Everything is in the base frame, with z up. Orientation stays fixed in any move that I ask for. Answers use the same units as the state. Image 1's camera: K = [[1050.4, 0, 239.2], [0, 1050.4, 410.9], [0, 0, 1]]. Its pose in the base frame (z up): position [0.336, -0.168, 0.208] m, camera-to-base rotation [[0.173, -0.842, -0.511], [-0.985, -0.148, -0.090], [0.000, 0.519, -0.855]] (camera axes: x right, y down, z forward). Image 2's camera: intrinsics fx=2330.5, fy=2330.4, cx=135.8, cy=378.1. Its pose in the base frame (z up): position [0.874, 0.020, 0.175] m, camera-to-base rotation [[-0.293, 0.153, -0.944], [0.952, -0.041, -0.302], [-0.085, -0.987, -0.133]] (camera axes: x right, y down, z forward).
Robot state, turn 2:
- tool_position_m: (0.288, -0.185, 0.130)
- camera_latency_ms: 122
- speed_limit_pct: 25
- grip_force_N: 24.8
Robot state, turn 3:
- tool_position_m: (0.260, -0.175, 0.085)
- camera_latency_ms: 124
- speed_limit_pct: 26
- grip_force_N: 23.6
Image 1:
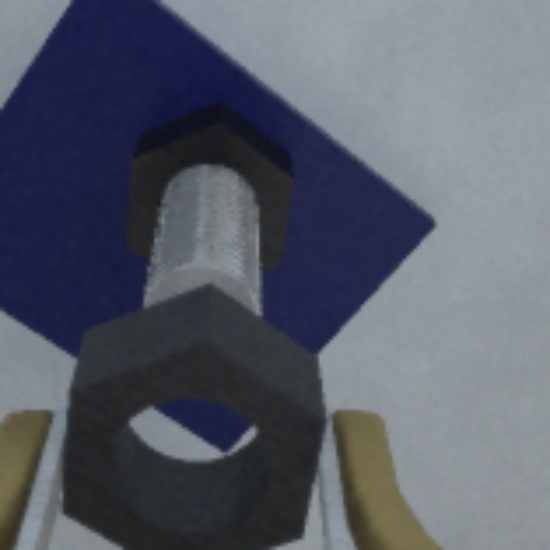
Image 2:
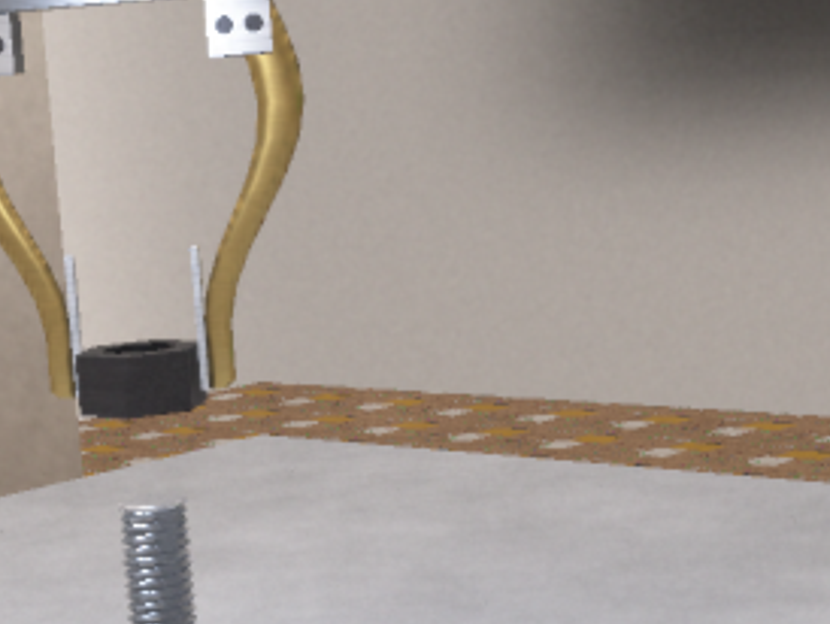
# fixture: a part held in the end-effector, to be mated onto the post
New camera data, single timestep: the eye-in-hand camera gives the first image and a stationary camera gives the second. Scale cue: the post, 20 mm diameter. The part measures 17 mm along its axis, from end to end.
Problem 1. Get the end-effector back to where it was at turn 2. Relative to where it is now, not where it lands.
(0.028, -0.010, 0.045)

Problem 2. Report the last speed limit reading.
26%

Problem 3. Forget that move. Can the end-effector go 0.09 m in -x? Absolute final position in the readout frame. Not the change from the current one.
(0.170, -0.175, 0.085)
